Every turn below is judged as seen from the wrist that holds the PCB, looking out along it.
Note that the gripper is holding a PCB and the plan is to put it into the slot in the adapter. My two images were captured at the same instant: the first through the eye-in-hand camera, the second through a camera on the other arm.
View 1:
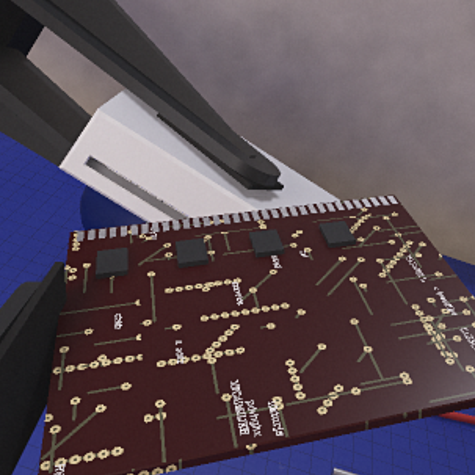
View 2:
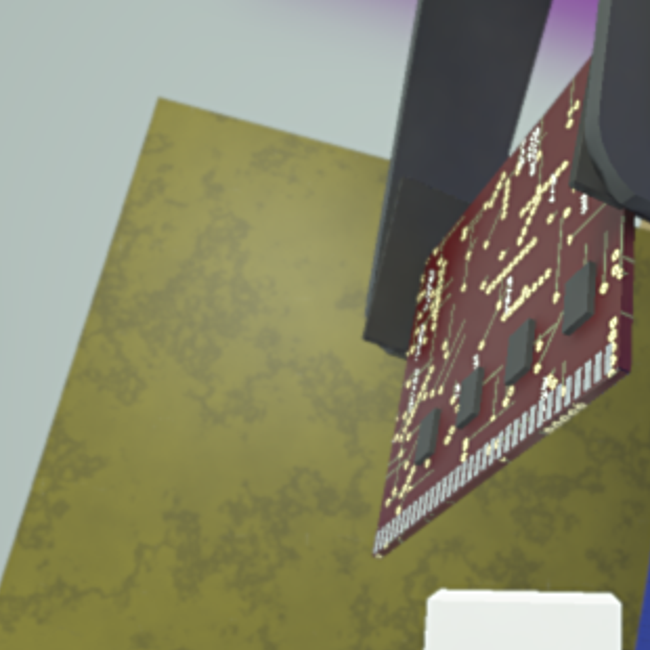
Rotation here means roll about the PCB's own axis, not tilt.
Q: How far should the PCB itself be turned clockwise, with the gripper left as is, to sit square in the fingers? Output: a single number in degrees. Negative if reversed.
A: 0

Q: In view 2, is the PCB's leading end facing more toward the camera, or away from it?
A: Toward
